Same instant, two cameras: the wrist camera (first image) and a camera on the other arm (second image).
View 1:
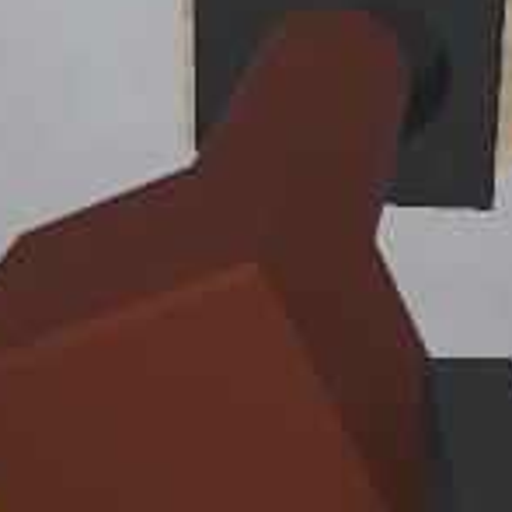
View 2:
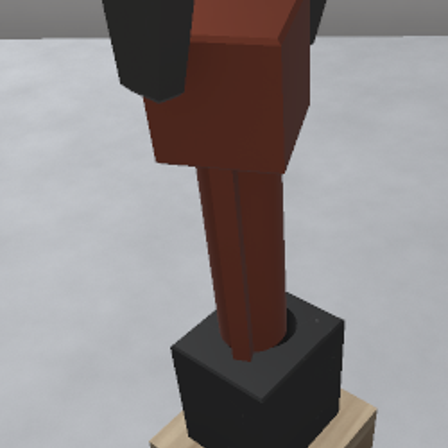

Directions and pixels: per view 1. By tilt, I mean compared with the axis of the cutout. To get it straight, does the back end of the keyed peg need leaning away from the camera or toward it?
Toward the camera
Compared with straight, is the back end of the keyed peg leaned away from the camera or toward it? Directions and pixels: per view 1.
Away from the camera
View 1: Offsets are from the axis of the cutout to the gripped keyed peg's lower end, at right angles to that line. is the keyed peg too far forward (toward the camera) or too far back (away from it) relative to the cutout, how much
too far back, 1.4 mm
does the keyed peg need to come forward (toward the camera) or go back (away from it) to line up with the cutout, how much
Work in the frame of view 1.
forward, 1.4 mm
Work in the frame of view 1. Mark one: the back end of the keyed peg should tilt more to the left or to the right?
right
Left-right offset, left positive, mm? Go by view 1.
5.5 mm
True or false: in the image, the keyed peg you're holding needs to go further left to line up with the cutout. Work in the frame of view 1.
False
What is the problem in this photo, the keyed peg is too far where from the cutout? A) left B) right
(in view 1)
A
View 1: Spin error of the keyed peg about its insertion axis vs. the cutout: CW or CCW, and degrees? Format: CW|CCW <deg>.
CCW 26
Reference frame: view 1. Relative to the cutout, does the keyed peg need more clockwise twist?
Yes.
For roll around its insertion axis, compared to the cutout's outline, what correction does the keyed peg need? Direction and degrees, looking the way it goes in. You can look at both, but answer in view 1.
Clockwise 26°
